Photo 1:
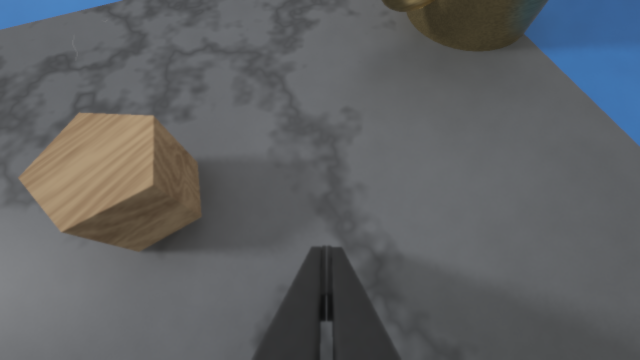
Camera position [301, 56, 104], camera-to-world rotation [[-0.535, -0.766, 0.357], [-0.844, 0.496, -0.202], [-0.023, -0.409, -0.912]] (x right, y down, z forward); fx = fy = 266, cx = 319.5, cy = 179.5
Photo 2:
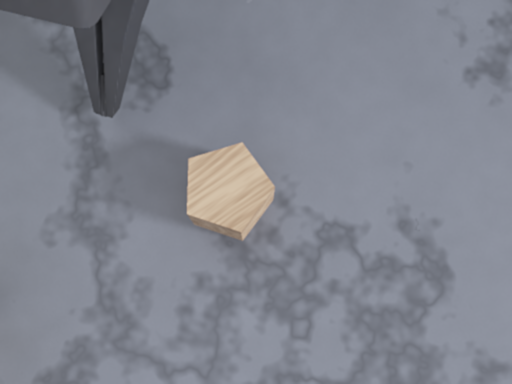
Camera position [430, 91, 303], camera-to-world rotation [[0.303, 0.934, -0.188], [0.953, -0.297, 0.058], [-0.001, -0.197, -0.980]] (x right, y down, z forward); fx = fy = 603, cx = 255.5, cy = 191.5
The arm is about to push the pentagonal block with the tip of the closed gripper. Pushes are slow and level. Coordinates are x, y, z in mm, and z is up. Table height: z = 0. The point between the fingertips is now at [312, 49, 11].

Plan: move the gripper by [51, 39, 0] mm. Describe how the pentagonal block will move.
It slides along with almost no turn.

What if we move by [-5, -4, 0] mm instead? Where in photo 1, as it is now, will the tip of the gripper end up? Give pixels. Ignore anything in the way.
[345, 262]

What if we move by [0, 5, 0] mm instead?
[314, 265]
